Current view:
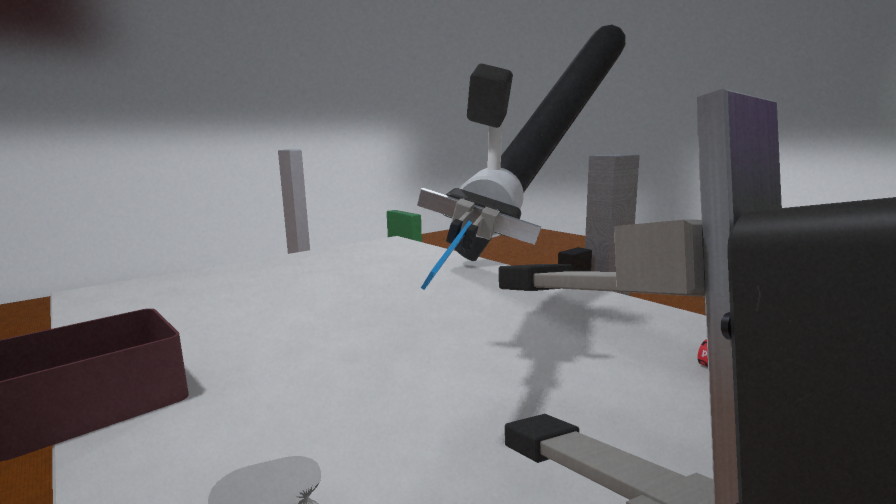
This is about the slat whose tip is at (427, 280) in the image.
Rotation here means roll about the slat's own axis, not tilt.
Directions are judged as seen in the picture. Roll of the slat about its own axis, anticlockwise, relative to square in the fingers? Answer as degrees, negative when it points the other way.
-15.6
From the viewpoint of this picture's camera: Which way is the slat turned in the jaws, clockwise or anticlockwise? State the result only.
clockwise
